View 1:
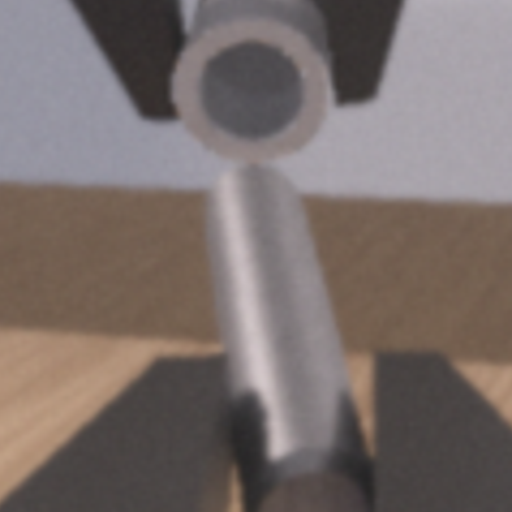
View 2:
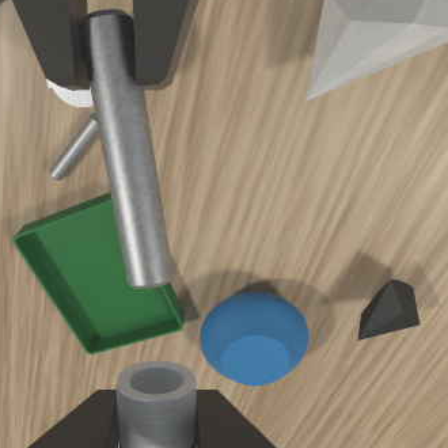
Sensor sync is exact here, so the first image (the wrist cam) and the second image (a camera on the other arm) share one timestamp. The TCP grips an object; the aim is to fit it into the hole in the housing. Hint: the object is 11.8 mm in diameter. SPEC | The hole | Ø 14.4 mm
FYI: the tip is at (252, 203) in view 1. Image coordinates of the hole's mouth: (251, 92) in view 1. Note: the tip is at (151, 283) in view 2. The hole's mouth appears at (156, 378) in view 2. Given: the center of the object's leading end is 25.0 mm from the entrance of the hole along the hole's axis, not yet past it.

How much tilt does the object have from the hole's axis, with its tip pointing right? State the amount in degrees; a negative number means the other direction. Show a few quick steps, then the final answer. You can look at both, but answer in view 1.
Tip at (252, 203)
50 mm back along its center line: (300, 448)
If it were straight, that would be at (215, 450)
The difference has a component of 83.3 px right
At about 11.28 px/mm, that's 83.3 / 11.28 = 7.4 mm
Its back end leans asin(7.4 / 50) = 9° that way, so its tip points left
So: -9
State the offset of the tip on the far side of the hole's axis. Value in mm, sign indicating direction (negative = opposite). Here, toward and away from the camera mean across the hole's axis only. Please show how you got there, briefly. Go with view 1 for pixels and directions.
View 1: tip at (252, 203), hole at (251, 92)
View 2: tip at (151, 283), hole at (156, 378)
Let g be the gap along the axis, d the offset away from view 1's camera, and s the offset to the right in view 1
s ≈ 2.3 mm
In view 1 it looks 13.3 mm out along the axis: 0.37 g + 0.93 d - 0.02 s = 13.3
In view 2 it looks 24.2 mm out along the axis: 0.87 g + 0.47 d + 0.16 s = 24.2
Solving: g = 25.0 mm, d = 4.4 mm
So: 4.4
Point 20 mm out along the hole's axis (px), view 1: (241, 150)
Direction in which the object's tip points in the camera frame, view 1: [-0.15, -0.36, 0.92]
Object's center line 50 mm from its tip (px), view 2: (113, 65)
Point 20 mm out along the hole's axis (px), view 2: (154, 308)
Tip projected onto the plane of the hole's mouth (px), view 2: (153, 369)
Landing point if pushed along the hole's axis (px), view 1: (263, 125)
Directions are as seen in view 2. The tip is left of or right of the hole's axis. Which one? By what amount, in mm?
Left, 0.8 mm
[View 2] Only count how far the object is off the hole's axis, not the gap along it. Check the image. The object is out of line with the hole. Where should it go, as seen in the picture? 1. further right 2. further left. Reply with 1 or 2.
1
